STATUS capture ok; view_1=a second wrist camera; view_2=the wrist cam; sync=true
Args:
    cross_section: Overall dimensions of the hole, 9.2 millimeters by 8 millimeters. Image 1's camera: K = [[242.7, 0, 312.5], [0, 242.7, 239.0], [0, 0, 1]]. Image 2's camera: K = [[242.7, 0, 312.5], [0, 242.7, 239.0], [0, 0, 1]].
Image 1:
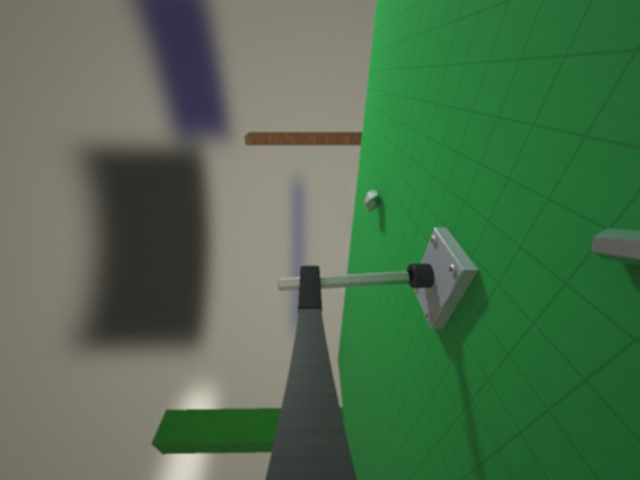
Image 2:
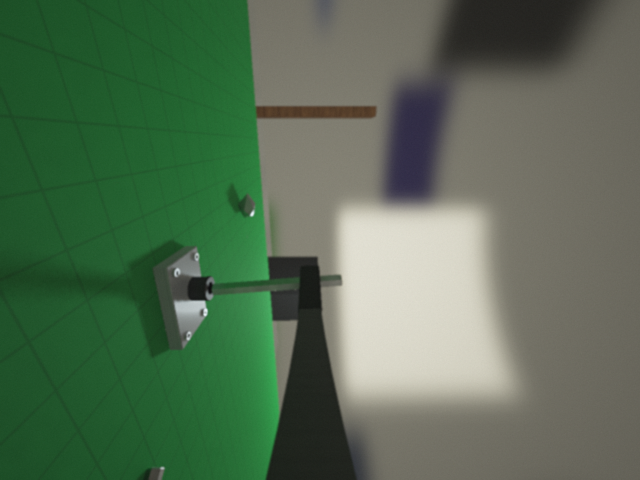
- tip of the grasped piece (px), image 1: (407, 277)
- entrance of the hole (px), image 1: (411, 275)
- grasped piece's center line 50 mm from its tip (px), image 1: (328, 281)
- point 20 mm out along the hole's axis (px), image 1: (380, 276)
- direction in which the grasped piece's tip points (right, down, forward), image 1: [1.00, -0.06, -0.03]
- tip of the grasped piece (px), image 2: (213, 289)
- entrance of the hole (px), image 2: (210, 288)
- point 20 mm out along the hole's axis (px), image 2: (241, 288)
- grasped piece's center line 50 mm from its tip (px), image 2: (291, 283)
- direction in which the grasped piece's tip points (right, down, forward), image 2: [-1.00, 0.08, 0.01]
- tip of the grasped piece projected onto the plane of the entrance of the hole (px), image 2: (209, 289)
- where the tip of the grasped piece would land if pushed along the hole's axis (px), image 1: (411, 277)
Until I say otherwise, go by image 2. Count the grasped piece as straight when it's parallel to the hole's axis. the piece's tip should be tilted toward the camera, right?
yes
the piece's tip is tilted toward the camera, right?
no
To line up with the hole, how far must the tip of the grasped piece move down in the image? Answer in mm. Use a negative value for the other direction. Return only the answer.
-0.8
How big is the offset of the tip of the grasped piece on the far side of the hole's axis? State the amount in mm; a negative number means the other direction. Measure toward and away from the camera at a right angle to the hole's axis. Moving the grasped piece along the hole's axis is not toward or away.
-1.2
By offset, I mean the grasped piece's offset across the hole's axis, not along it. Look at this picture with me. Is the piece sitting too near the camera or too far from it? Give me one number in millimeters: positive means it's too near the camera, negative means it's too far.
+1.2 mm
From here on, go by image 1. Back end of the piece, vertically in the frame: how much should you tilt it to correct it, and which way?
2.8°, up
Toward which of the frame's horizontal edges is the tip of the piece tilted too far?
Toward the top edge
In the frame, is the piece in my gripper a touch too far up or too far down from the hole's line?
down
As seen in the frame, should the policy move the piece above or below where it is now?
Above
